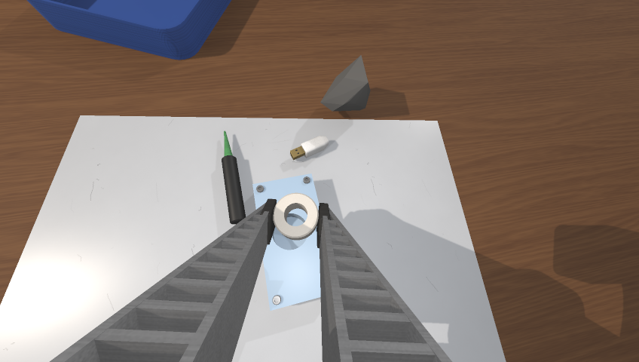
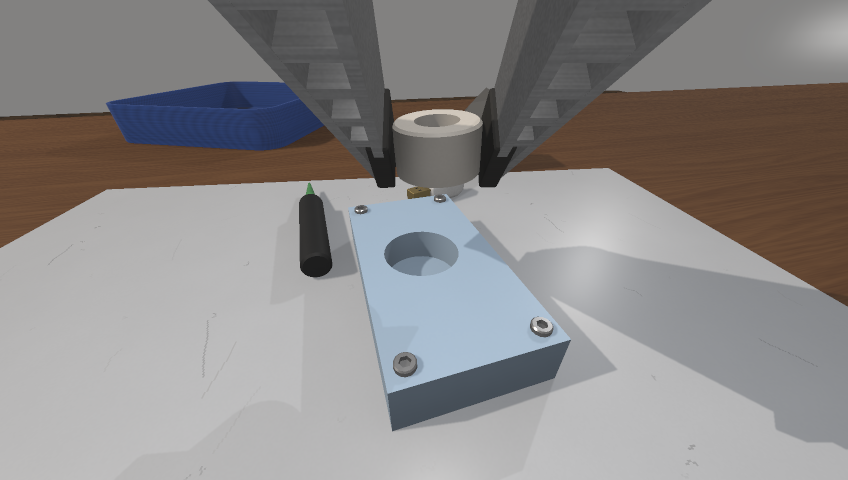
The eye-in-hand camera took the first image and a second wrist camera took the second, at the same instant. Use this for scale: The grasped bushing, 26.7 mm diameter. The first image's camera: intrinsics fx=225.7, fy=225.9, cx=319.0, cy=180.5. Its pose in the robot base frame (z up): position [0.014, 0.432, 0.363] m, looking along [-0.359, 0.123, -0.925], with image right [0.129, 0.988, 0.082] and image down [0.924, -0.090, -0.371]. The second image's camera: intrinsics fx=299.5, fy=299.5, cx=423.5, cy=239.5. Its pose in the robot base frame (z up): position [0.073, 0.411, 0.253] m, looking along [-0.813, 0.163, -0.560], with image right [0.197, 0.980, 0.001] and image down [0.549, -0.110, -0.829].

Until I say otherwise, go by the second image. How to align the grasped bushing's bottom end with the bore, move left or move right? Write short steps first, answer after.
Leading end at (437, 169), bore at (421, 251)
Gap along the axis ≈ 30.9 mm
Pushed straight in, it lands at (435, 246)
Its miss has a component of 14.3 px right
Scale that way ≈ 2.64 px/mm
Offset = 14.3 / 2.64 = 5.4 mm
Answer: Left

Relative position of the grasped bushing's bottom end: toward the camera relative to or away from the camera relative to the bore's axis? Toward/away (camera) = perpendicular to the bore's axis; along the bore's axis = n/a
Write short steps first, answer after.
Leading end at (437, 169), bore at (421, 251)
Gap along the axis ≈ 30.9 mm
Pushed straight in, it lands at (435, 246)
Its miss has a component of 5.0 px away from the camera
Scale that way ≈ 1.55 px/mm
Offset = 5.0 / 1.55 = 3.2 mm
Answer: Away

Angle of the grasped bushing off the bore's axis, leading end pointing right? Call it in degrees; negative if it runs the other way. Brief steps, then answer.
Leading end at (437, 169)
10 mm back along its center line: (437, 138)
If it were straight, that would be at (438, 137)
The difference has a component of 1.5 px left
At about 3.28 px/mm, that's 1.5 / 3.28 = 0.5 mm
Its back end leans asin(0.5 / 10) = 3° that way, so its leading end points right
Answer: 3

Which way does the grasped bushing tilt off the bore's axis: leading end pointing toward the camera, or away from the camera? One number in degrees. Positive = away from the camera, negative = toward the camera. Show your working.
Leading end at (437, 169)
10 mm back along its center line: (437, 138)
If it were straight, that would be at (438, 137)
The difference has a component of 0.4 px toward the camera
At about 0.91 px/mm, that's 0.4 / 0.91 = 0.4 mm
Its back end leans asin(0.4 / 10) = 2° that way, so its leading end points away from the camera
Answer: 2

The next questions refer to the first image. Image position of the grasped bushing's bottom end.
(297, 219)

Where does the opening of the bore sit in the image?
(290, 231)

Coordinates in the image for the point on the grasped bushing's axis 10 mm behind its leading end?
(296, 216)

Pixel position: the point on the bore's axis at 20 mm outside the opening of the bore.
(289, 226)

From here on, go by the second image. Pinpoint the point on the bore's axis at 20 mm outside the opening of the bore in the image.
(421, 203)

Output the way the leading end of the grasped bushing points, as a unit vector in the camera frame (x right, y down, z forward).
[0.05, 0.80, 0.60]

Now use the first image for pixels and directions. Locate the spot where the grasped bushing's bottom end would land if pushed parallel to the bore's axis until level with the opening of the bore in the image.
(297, 227)
